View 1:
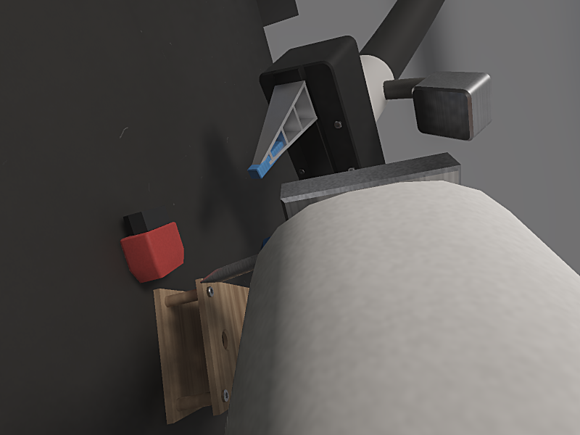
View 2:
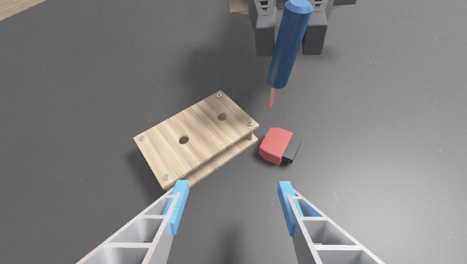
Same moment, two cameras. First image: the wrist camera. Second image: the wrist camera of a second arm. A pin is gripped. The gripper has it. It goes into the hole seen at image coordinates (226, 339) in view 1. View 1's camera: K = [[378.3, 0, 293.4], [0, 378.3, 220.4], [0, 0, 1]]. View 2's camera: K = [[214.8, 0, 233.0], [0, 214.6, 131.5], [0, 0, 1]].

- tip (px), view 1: (200, 282)
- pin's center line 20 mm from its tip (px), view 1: (247, 265)
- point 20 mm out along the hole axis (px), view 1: (269, 330)
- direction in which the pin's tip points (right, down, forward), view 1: [-0.92, 0.35, 0.18]
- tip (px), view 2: (268, 110)
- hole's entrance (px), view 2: (222, 116)
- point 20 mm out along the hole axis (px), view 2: (219, 98)
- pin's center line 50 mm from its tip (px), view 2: (284, 55)
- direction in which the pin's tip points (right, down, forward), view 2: [-0.06, 0.57, 0.82]
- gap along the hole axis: 5.0 mm
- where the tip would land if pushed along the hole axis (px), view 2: (267, 114)
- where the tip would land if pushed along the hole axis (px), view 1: (188, 285)

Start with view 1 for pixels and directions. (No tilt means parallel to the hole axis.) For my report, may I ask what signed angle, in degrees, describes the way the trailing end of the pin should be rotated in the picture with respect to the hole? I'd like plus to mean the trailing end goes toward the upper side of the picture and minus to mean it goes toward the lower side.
-6°

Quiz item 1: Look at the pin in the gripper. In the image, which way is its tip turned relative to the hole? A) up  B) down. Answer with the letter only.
B

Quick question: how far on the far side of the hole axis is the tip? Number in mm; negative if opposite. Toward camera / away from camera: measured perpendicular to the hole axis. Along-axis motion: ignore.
-28.0

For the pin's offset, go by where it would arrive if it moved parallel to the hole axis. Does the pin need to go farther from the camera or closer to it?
Farther from the camera, by 28.0 mm.

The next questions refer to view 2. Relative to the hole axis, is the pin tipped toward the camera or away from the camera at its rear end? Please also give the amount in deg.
toward, 2 degrees

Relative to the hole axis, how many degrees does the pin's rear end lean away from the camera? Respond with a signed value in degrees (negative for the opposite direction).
-2
